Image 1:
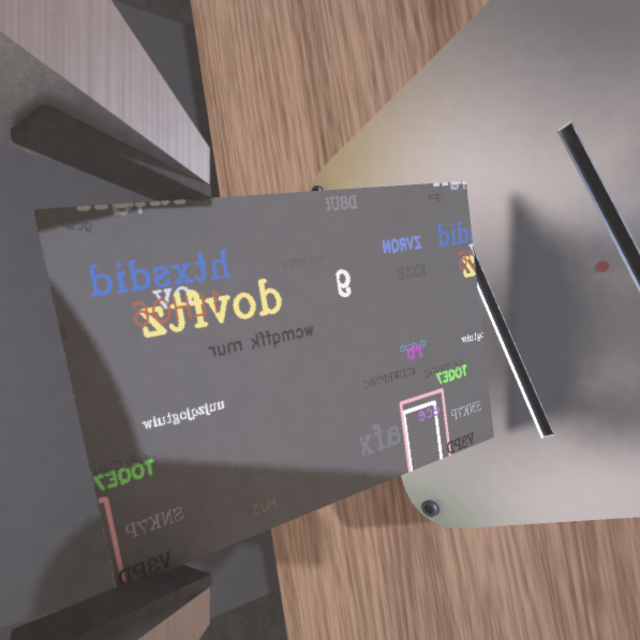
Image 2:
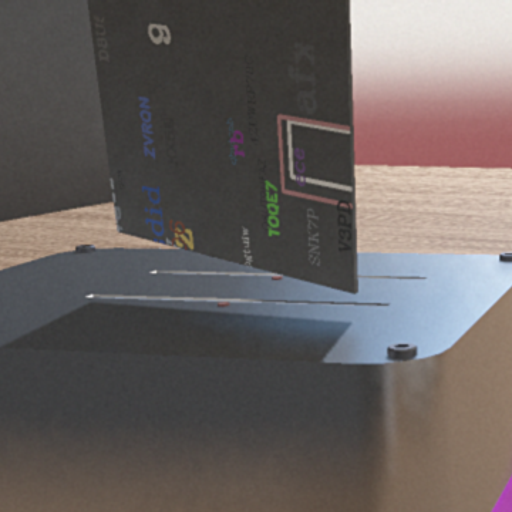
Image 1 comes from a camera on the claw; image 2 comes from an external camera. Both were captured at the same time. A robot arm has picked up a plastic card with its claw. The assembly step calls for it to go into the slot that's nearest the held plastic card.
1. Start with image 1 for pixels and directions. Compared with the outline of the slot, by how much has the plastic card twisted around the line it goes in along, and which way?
Clockwise, 19°.
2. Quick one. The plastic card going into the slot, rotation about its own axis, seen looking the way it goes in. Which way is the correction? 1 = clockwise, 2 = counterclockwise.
2
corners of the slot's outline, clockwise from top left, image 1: (445, 210), (453, 205), (551, 432), (541, 434)
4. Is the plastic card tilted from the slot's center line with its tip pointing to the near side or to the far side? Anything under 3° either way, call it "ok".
near side
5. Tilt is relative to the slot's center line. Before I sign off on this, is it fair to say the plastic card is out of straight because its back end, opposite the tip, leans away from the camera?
Yes
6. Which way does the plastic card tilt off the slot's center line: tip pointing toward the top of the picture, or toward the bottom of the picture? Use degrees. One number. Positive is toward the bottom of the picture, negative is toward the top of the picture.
-7
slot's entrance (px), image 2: (233, 300)
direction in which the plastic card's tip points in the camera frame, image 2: [-0.01, 0.88, 0.47]
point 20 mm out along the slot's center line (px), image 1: (443, 315)
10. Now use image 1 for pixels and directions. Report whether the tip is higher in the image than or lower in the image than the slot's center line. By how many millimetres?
0.2 mm higher
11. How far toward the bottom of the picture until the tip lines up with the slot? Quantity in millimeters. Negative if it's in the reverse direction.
+0.2
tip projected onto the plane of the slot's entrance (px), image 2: (233, 300)
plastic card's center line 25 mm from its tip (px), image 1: (393, 333)
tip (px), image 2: (229, 261)
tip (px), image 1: (479, 313)
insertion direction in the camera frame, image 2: [0.02, 0.95, 0.31]
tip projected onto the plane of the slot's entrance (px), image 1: (495, 312)
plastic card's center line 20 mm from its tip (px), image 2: (220, 143)
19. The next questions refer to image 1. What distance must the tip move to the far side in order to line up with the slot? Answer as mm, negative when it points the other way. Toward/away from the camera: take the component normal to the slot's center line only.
0.0
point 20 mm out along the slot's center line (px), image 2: (223, 181)
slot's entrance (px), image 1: (495, 313)
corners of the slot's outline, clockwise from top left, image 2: (90, 297), (95, 295), (385, 303), (382, 306)
